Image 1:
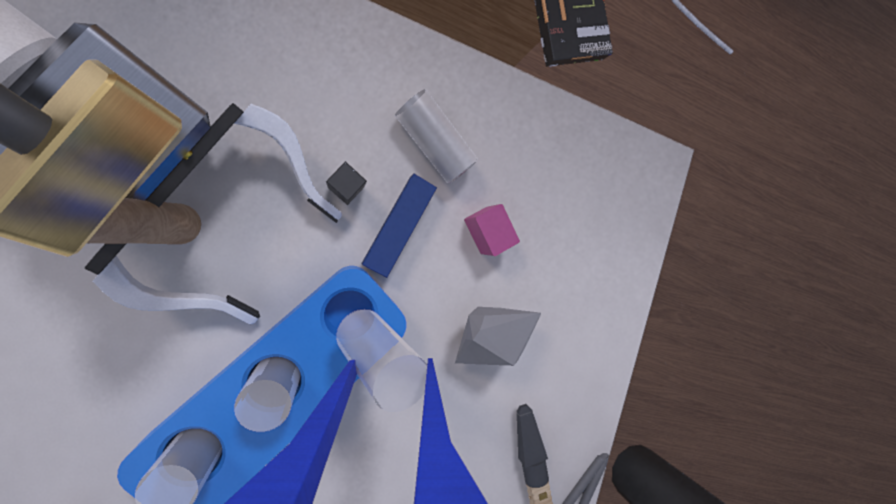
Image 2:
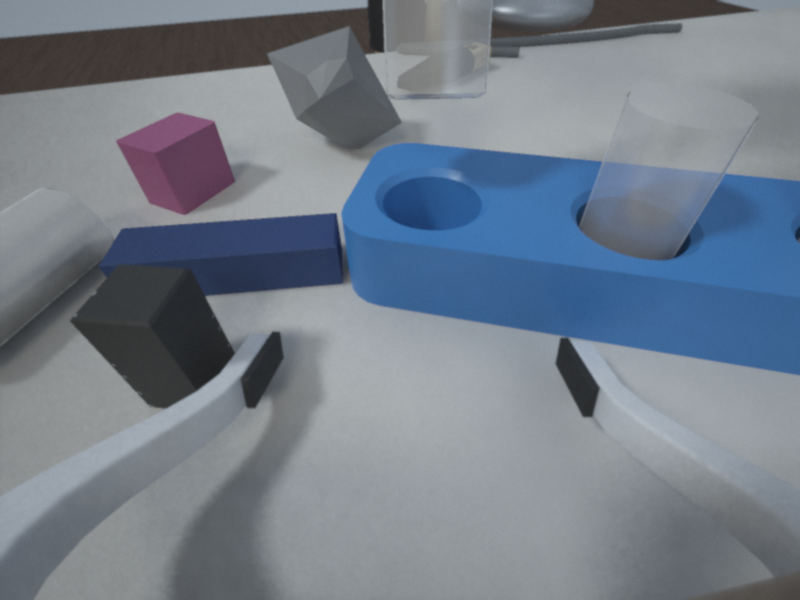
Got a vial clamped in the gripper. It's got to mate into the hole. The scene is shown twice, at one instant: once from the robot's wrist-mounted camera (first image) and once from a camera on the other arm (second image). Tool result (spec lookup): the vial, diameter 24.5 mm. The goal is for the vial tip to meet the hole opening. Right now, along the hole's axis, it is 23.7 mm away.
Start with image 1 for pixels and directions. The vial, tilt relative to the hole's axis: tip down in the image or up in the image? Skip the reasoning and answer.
up
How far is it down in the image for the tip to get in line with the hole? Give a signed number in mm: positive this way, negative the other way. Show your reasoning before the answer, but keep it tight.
Tip at (360, 331), hole at (349, 315)
Gap along the axis ≈ 23.7 mm
Pushed straight in, it lands at (358, 321)
Its miss has a component of 6.5 px down in the image
Scale that way ≈ 1.76 px/mm
Offset = 6.5 / 1.76 = 3.7 mm
Final answer: -3.7
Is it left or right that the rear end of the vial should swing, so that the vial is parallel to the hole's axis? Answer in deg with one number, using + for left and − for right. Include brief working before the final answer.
Tip at (360, 331)
50 mm back along its center line: (400, 381)
If it were straight, that would be at (365, 363)
The difference has a component of 35.4 px right
At about 2.58 px/mm, that's 35.4 / 2.58 = 13.7 mm
Its rear end leans asin(13.7 / 50) = 16° that way, so its tip points left
Final answer: 16
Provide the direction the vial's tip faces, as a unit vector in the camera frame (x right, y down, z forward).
[-0.51, -0.22, 0.83]
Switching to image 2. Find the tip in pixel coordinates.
(436, 98)
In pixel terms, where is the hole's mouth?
(432, 195)
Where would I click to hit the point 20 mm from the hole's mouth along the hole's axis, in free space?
(435, 123)
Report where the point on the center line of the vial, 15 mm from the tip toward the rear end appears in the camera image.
(437, 25)
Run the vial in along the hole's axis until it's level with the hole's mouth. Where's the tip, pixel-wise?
(432, 184)
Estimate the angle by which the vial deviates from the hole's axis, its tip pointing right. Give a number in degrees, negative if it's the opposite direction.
2
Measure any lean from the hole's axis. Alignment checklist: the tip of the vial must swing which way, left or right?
left
